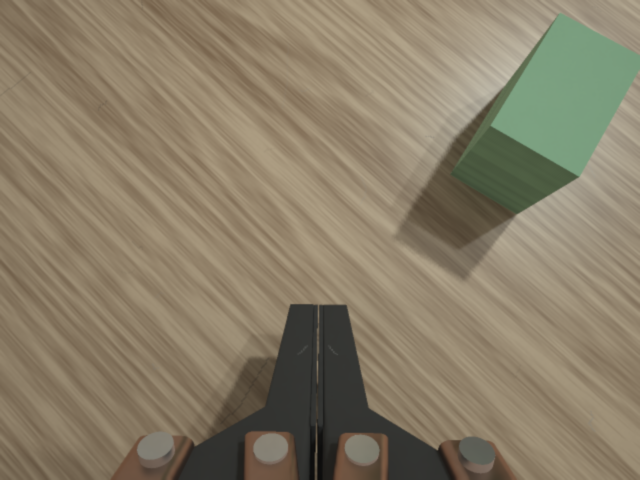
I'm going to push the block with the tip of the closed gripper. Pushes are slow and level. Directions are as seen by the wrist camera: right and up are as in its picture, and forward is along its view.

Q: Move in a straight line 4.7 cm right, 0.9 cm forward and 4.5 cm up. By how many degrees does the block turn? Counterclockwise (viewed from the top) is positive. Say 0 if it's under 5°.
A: 0

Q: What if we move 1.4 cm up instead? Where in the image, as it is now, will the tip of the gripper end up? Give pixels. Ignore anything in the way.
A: (317, 286)
